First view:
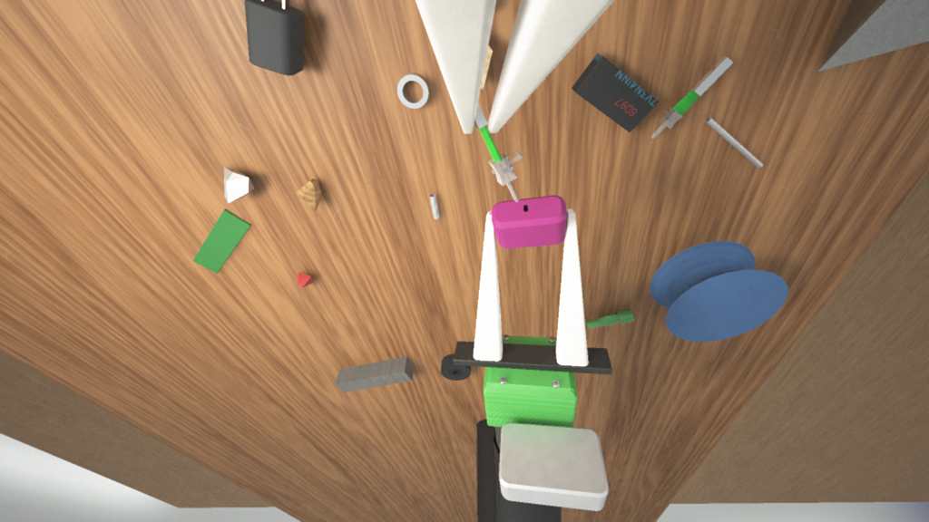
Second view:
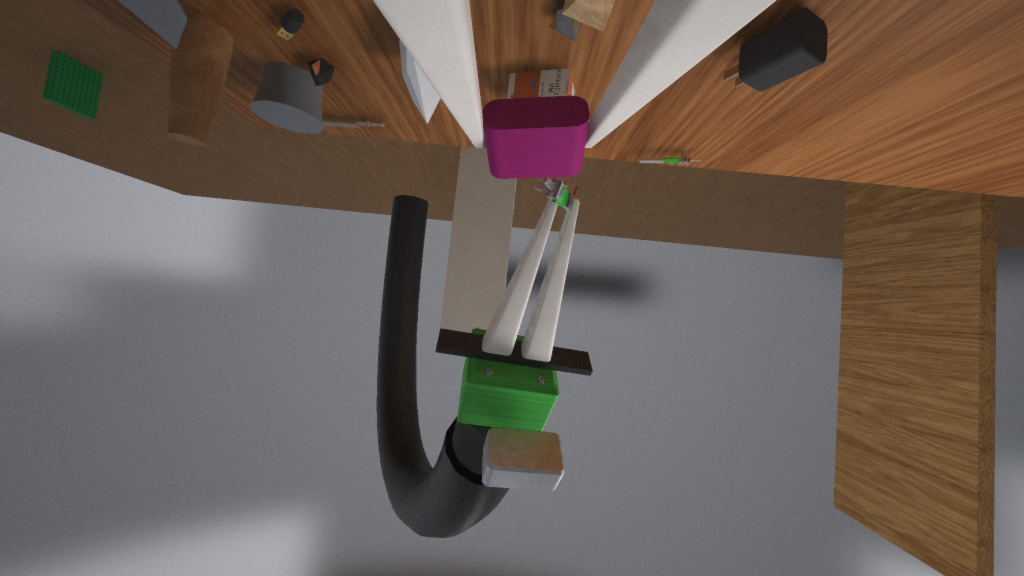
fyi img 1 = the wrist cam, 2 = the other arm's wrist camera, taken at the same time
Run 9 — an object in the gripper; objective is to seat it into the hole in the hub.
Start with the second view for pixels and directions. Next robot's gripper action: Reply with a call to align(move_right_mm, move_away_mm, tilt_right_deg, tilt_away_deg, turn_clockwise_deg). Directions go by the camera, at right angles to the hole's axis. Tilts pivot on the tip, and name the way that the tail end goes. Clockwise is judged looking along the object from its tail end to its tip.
align(-3.3, 0.3, -16, -29, 26)
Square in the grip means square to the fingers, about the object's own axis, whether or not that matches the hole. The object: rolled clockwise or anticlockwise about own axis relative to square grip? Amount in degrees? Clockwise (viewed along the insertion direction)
Hard to tell from this view: probably between 21° clockwise and 16° anticlockwise. I'd look again from closer, or from another side.
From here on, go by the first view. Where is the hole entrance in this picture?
[525, 208]
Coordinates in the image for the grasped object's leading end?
[517, 201]
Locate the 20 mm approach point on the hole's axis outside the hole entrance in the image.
[521, 183]
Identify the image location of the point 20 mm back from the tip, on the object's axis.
[499, 163]
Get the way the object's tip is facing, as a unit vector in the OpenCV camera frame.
[0.47, 0.75, 0.46]
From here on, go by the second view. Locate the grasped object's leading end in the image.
[545, 179]
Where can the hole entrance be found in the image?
[537, 165]
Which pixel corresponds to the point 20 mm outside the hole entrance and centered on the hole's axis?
[537, 200]
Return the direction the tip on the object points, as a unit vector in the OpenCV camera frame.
[-0.35, 0.00, -0.94]
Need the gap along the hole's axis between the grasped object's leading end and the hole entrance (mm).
7.5
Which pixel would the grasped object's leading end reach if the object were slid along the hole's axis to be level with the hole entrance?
[545, 166]
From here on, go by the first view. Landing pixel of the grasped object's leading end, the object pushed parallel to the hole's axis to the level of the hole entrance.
[518, 209]
